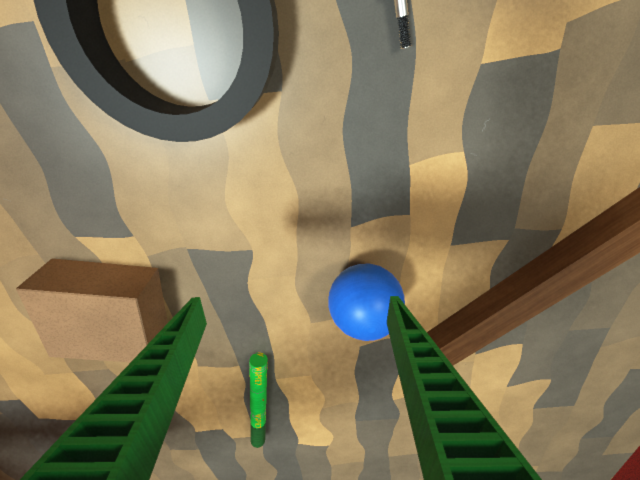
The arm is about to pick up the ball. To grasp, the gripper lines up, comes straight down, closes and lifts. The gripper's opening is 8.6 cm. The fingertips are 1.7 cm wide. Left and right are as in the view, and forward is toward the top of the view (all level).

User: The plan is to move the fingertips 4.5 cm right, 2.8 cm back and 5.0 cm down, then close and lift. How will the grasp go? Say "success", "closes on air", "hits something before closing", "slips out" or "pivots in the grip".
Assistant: slips out
